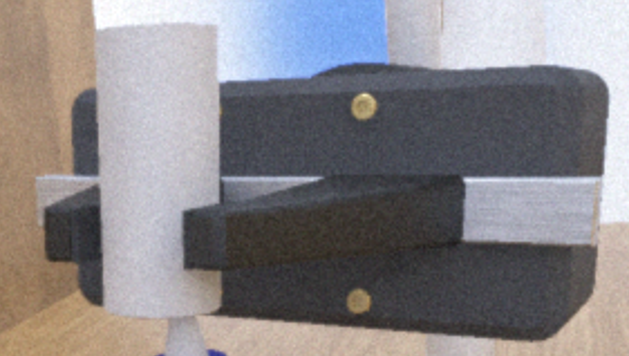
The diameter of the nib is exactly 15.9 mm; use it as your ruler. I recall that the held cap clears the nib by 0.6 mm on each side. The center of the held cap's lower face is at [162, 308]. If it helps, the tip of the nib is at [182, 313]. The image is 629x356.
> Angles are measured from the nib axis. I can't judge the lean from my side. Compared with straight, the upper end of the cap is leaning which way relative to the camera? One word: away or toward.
away
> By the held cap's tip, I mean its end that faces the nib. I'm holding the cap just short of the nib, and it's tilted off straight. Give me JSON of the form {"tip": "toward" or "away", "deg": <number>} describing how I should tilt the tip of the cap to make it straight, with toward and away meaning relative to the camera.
{"tip": "away", "deg": 3.0}
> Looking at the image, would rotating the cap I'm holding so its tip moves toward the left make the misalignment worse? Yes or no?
Yes
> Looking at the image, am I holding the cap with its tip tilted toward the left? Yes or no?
Yes
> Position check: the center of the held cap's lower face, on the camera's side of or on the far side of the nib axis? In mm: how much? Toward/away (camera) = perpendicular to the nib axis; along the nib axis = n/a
Far side, 0.2 mm
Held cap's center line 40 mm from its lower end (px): [157, 67]
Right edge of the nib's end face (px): [196, 312]
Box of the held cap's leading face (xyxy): [104, 298, 219, 319]
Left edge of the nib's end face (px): [168, 315]
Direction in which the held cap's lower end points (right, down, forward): [0.03, 0.97, 0.24]
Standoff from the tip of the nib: 1.3 mm
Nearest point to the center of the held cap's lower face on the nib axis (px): [181, 306]
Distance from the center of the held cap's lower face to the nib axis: 3.4 mm
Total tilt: 5.3 deg
